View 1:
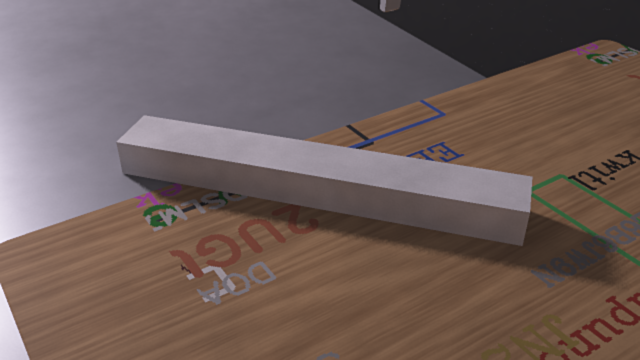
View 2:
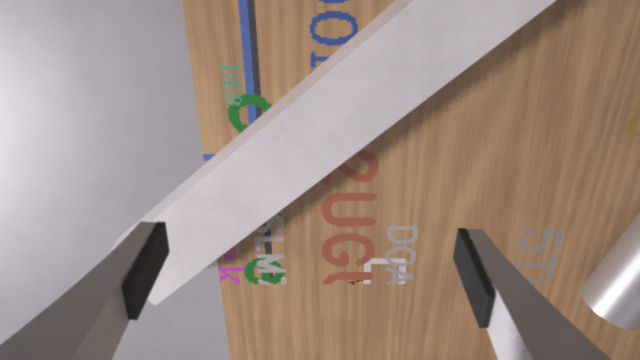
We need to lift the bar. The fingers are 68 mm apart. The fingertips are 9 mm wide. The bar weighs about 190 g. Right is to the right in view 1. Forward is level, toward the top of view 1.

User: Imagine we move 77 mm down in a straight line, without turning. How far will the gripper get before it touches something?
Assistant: All the way
